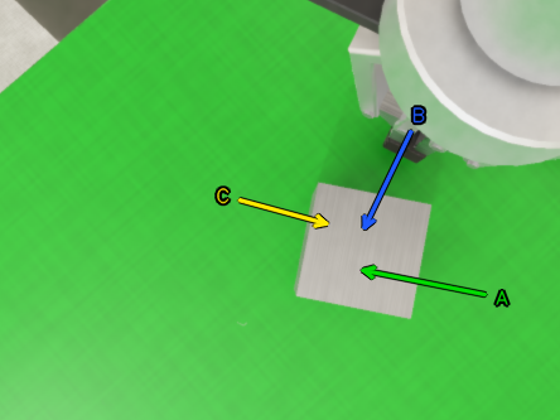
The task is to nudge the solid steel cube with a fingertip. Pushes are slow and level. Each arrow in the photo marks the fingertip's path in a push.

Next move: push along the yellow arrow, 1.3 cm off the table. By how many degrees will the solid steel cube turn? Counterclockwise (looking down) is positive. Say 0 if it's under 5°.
-15
